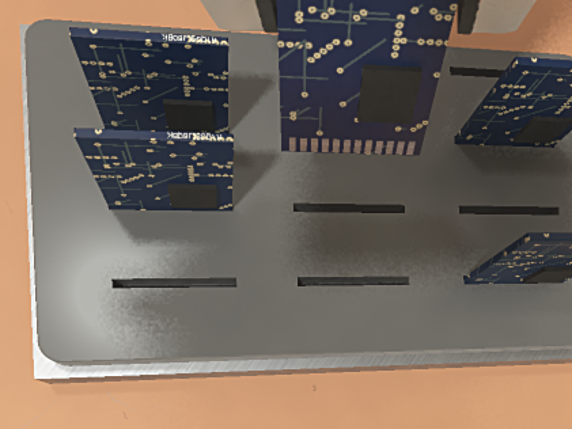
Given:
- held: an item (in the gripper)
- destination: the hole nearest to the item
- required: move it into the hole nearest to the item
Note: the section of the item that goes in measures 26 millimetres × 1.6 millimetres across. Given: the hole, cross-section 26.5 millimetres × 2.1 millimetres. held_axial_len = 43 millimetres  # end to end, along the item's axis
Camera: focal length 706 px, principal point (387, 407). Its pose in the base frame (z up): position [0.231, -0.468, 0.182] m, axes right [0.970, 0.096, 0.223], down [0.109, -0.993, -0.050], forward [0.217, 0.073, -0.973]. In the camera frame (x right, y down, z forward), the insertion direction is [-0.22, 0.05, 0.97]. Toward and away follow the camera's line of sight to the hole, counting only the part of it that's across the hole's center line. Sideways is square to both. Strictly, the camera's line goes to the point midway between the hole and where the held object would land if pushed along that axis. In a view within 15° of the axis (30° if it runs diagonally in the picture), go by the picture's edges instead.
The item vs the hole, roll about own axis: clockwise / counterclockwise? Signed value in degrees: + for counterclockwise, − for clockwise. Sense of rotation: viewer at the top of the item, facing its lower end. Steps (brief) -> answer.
Across its lower end, its midline runs from (281, 148) to (419, 152)
Matched to the hole, that would run from (281, 151) to (418, 149)
So it's rolled about 3° clockwise
So: -3
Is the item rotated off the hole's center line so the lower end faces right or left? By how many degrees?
Right, 11°
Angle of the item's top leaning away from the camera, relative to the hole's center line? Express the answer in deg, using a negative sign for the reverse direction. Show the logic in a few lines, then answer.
Lower end at (351, 150)
30 mm back along its center line: (365, 17)
If it were straight, that would be at (386, 68)
The difference has a component of 38.1 px away from the camera
At about 6.25 px/mm, that's 38.1 / 6.25 = 6.1 mm
Its top leans asin(6.1 / 30) = 12° that way, so its lower end points toward the camera
So: 12
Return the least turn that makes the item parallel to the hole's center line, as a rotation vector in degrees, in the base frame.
[15, 7, 0]
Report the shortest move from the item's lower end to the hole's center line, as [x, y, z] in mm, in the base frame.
[5.4, 0.5, 0.0]
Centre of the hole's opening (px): (350, 208)
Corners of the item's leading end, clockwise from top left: (281, 144), (418, 149), (419, 156), (281, 152)
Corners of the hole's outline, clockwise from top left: (293, 203), (404, 204), (404, 213), (293, 211)
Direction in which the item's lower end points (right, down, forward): [-0.12, 0.32, 0.94]
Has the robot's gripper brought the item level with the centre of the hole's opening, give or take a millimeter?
No
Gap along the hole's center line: 32.1 mm
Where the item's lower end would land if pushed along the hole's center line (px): (327, 206)
